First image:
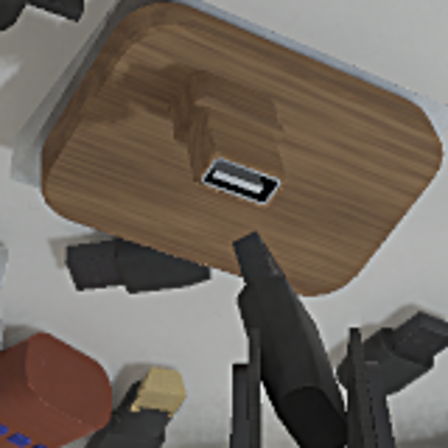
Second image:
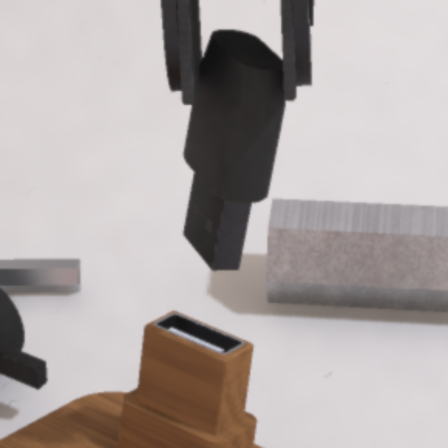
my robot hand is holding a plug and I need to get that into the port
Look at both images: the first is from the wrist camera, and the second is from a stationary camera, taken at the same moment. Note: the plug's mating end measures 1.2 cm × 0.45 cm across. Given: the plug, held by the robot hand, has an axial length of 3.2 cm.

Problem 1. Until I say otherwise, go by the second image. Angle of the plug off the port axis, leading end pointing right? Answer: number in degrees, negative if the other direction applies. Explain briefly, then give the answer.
Leading end at (210, 252)
30 mm back along its center line: (246, 60)
If it were straight, that would be at (234, 59)
The difference has a component of 12.0 px right
At about 7.17 px/mm, that's 12.0 / 7.17 = 1.7 mm
Its back end leans asin(1.7 / 30) = 3° that way, so its leading end points left
=> -3

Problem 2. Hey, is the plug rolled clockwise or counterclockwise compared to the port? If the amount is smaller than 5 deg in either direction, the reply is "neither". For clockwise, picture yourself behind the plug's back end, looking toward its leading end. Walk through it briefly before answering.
Across its leading end, its midline runs from (196, 253) to (224, 252)
Matched to the port, that would run from (201, 256) to (219, 249)
So it's rolled about 34° clockwise
=> Clockwise

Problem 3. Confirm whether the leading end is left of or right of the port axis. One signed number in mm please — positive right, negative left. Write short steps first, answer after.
Leading end at (210, 252), port at (199, 333)
Gap along the axis ≈ 15.0 mm
Pushed straight in, it lands at (199, 343)
Its miss has a component of 1.3 px right
Scale that way ≈ 6.71 px/mm
Offset = 1.3 / 6.71 = 0.2 mm
=> 0.2

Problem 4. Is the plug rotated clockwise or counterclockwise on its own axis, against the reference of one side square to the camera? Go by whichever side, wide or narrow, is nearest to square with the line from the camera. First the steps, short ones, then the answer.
Across its leading end, its midline runs from (196, 253) to (224, 252)
Square to the camera, that would run from (195, 250) to (225, 255)
So it's rolled about 26° counterclockwise
=> Counterclockwise

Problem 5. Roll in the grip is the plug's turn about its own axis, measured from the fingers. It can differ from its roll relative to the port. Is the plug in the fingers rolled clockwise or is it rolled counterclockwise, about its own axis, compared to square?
Counterclockwise

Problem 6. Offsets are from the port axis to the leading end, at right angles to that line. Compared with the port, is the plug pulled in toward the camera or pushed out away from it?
Pulled in

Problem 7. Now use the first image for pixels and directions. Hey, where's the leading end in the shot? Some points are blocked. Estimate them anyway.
(258, 258)

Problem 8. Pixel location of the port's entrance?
(241, 181)

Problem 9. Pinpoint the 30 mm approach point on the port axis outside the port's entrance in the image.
(275, 314)

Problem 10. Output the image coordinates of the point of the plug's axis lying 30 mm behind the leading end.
(310, 412)

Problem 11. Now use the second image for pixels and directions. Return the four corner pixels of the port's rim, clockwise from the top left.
(155, 324), (175, 313), (243, 342), (223, 353)

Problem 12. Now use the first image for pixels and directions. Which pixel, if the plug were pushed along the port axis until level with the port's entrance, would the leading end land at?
(242, 196)
